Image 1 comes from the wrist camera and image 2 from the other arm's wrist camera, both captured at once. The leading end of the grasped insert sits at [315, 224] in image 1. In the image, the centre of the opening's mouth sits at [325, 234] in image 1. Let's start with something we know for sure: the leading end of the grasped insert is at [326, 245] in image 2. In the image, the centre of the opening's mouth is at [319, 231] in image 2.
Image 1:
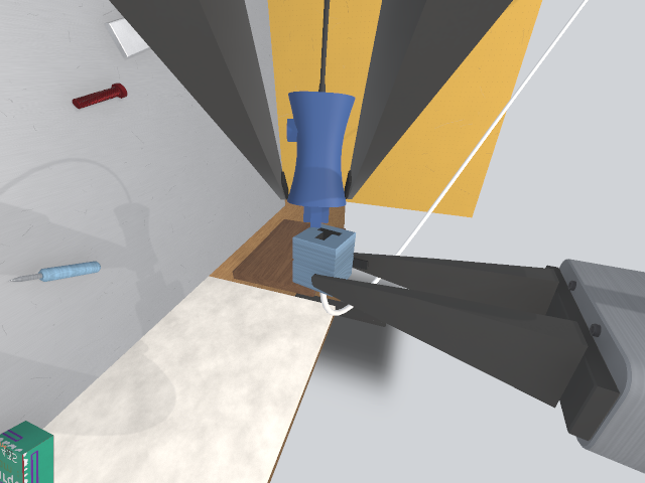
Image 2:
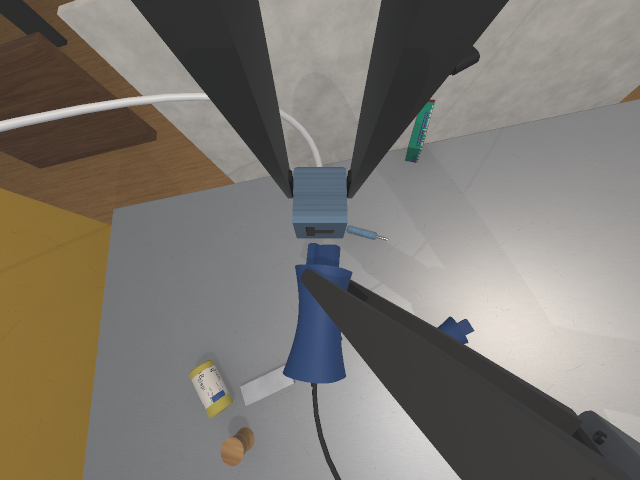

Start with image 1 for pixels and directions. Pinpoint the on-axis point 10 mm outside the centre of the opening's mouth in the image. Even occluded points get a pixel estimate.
[326, 219]
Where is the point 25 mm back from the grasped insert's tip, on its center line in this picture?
[317, 182]
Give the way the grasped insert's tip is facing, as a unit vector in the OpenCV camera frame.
[-0.05, 0.94, 0.35]
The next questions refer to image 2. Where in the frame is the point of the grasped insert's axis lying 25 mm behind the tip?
[322, 289]
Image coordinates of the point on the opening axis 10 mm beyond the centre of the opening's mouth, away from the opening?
[319, 248]
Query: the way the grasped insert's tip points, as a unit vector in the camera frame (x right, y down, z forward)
[0.09, -0.97, 0.24]
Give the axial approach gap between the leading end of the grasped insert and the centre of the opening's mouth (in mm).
7.0
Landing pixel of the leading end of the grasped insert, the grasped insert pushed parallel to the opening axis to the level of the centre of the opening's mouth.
[326, 234]
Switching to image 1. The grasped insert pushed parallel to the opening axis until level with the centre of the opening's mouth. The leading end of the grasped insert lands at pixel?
[315, 234]
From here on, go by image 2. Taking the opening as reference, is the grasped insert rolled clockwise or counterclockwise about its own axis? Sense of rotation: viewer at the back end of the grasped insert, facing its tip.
Counterclockwise
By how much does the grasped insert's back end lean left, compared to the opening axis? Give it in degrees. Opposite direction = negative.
5
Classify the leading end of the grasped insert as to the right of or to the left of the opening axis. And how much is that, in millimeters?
3.6 mm right
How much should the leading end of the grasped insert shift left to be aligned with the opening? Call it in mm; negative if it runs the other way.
3.6
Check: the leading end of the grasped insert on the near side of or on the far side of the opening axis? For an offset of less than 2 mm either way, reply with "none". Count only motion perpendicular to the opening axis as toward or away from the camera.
Far side
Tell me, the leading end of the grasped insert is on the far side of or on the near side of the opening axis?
Far side
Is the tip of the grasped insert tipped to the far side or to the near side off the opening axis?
Near side
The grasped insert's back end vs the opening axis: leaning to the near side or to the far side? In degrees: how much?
2° to the far side
